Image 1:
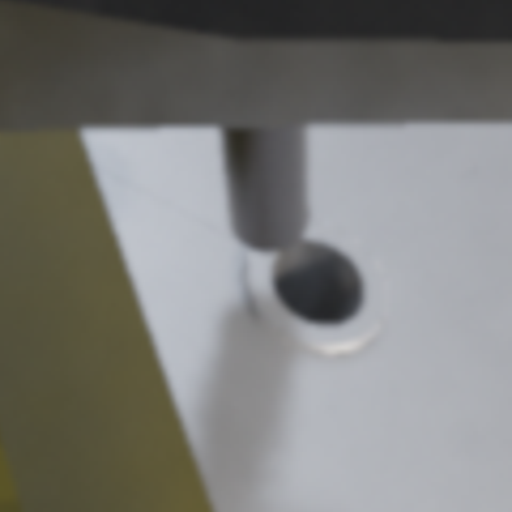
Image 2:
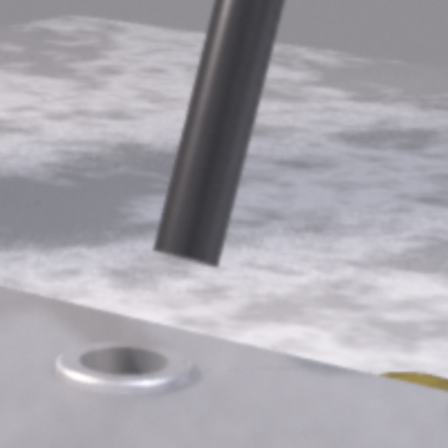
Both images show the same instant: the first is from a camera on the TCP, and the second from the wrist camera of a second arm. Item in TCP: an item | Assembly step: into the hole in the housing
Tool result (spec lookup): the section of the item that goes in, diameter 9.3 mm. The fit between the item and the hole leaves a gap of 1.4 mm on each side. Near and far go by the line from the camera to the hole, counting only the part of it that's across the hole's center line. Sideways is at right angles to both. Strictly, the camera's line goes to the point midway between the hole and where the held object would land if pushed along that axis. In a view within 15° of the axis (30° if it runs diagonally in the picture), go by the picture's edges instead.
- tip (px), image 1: (269, 216)
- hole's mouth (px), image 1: (318, 282)
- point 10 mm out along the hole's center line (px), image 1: (347, 238)
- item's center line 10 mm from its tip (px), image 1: (266, 172)
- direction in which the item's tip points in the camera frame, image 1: [0.04, 0.47, 0.88]
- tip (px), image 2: (185, 259)
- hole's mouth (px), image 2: (124, 361)
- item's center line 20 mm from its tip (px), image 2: (221, 115)
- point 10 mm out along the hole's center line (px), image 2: (125, 289)
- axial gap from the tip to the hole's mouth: 12.7 mm
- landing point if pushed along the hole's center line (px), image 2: (182, 347)
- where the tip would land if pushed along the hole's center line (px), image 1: (234, 274)
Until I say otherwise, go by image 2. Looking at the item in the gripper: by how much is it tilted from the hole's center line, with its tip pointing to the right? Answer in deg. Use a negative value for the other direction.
-12
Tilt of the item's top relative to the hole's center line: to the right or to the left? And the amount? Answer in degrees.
12° right
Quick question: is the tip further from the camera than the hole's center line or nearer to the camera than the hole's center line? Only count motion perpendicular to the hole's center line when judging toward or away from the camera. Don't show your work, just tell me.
further
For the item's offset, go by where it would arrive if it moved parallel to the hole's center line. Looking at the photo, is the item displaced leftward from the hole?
No
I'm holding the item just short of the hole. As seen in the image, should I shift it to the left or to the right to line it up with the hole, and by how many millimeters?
To the left, 7.9 mm
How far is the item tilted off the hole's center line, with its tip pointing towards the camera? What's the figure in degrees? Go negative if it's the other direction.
17
